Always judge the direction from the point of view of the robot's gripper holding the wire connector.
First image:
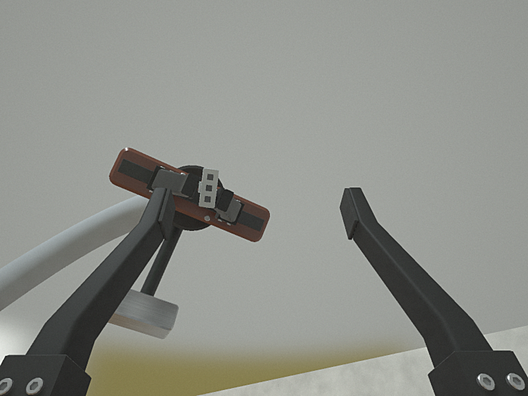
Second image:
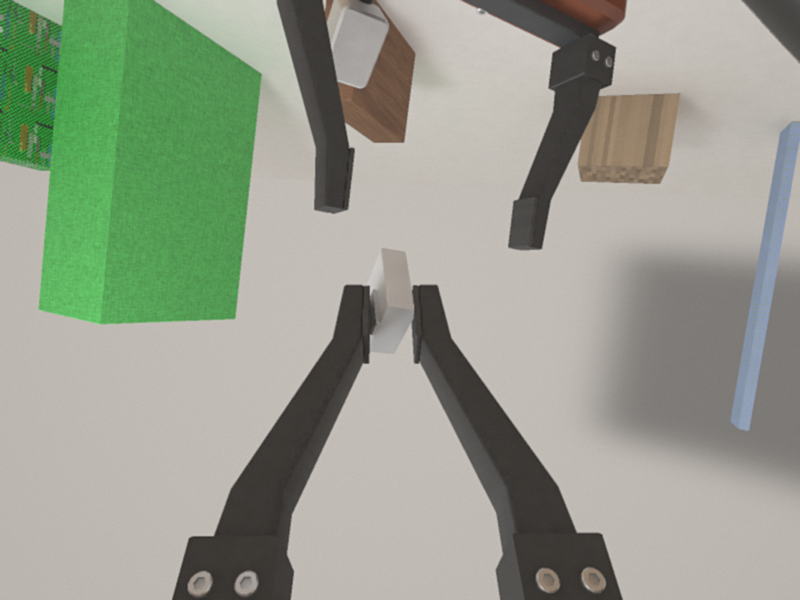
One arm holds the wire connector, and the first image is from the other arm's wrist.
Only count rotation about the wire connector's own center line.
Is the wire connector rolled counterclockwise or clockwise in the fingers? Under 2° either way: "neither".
Clockwise
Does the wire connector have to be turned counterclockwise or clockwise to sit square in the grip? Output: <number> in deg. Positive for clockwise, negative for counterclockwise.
-17
